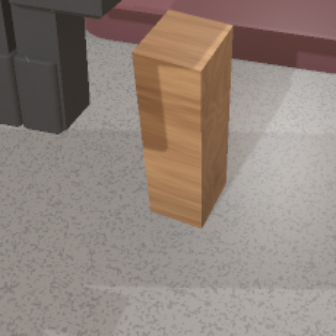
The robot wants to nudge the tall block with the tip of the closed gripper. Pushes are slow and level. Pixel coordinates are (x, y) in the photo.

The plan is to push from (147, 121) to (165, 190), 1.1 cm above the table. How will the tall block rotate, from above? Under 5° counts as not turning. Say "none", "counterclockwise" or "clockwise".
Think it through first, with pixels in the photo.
In the photo, it goes mostly down.
The center of mass is at (187, 129). Projected to the push's height, it's at (188, 179).
The push's line passes left of the center of mass.
Pushing down, left of the center of mass, turns it counterclockwise.
Answer: counterclockwise
